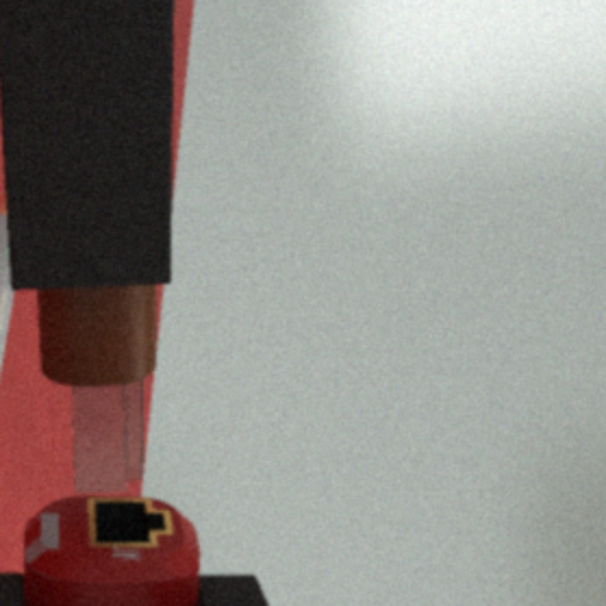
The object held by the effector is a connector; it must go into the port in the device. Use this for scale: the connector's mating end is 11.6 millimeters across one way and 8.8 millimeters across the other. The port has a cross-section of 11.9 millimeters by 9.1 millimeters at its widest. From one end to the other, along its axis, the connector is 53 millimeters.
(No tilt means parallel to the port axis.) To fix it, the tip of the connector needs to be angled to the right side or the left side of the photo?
It needs to be angled to the left side.
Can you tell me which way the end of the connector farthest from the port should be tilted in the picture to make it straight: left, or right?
Right
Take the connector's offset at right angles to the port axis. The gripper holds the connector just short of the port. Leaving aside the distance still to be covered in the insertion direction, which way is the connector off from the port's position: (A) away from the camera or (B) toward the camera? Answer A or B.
A
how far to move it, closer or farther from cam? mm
closer, 4.7 mm
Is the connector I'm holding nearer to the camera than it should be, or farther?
It's farther than it should be.
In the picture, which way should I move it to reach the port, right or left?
right
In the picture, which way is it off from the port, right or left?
left
